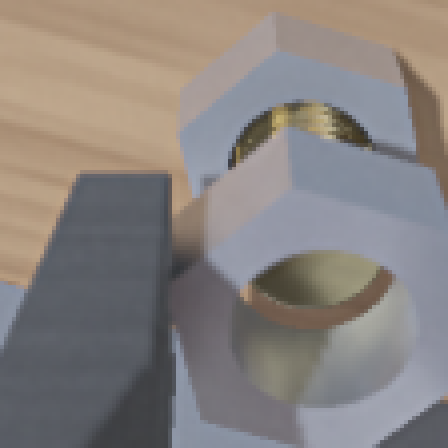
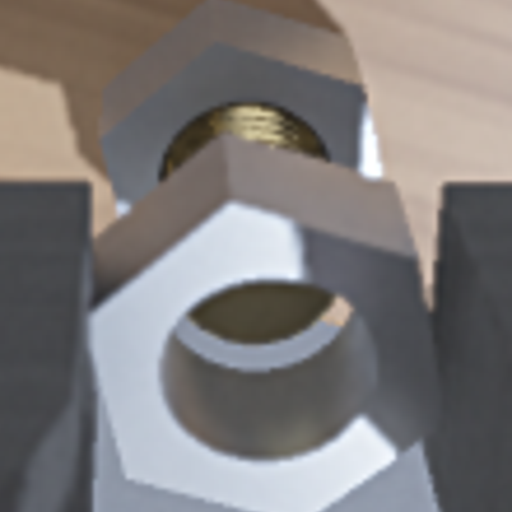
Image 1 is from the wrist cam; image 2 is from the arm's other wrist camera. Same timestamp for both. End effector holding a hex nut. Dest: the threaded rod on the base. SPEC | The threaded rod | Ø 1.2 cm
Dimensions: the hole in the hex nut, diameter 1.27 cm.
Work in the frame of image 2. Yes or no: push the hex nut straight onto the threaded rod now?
Yes. It's lined up and straight, so slide it straight on.
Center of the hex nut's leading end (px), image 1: [314, 257]
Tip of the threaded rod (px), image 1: [312, 246]
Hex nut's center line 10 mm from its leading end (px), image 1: [323, 329]
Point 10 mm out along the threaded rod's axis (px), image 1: [321, 316]
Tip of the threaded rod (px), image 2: [256, 272]
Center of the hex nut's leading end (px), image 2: [257, 285]
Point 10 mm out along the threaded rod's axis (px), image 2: [266, 355]
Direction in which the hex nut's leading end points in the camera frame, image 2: [0.01, -0.43, 0.90]
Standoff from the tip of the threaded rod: 1.7 mm
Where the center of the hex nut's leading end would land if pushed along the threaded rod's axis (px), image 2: [255, 272]
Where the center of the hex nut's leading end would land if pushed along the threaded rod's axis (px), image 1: [312, 246]
